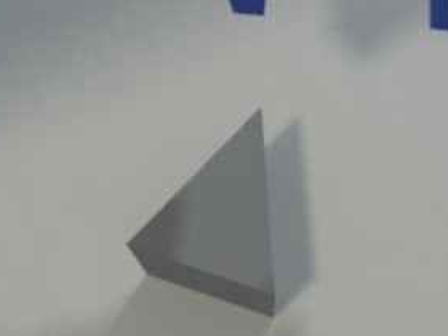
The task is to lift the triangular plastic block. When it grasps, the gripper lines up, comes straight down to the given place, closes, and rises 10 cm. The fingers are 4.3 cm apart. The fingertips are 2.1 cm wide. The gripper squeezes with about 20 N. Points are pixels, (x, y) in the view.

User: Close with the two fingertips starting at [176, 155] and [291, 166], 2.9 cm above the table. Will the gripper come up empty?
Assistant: No
